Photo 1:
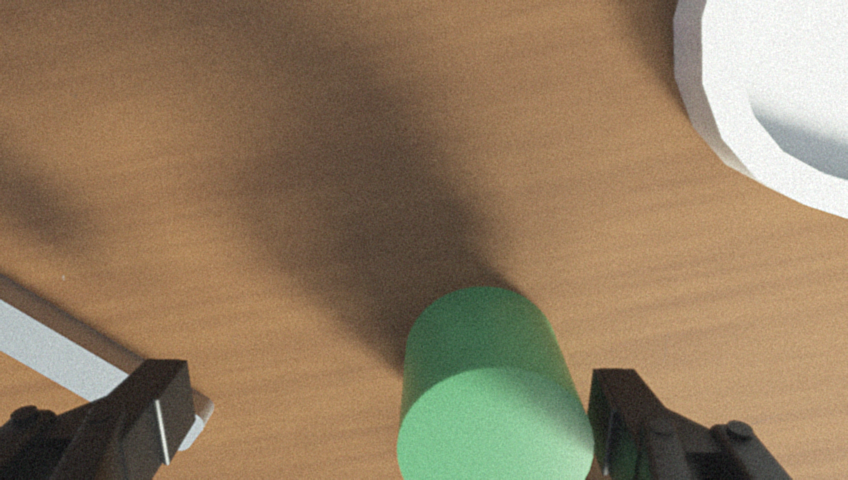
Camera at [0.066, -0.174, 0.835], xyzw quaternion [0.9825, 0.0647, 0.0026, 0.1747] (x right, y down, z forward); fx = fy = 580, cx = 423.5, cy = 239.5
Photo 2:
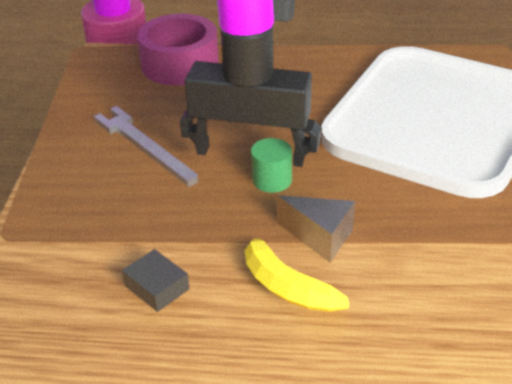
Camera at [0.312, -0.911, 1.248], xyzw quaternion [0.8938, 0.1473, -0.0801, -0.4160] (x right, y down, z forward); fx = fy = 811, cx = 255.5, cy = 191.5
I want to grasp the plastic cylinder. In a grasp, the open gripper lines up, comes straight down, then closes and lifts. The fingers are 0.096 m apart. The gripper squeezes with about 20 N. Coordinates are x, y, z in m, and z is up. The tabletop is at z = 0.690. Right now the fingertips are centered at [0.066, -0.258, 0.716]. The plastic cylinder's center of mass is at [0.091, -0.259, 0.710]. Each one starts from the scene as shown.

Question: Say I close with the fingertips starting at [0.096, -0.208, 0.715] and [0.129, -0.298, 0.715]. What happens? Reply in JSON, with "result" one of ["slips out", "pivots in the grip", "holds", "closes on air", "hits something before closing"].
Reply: {"result": "slips out"}

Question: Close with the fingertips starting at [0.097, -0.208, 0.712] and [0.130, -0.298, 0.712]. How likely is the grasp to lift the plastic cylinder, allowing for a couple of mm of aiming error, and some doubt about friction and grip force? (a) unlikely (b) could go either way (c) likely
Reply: a

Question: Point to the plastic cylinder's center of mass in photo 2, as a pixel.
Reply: [271, 165]

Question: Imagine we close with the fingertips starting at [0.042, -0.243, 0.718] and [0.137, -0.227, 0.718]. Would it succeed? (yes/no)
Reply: no

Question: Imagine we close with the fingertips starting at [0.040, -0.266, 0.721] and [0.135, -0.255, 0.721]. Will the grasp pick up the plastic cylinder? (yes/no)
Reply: yes

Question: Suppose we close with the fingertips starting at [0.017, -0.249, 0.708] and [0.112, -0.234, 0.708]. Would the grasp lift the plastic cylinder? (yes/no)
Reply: no

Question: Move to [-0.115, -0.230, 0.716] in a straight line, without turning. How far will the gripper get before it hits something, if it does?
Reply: About 0.003 m

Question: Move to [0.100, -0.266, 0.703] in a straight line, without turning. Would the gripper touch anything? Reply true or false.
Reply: false

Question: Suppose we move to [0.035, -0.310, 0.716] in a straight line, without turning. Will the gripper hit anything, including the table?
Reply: Yes.

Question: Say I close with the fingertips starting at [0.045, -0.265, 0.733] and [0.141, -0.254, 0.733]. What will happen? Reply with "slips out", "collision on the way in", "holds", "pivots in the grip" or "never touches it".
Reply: never touches it
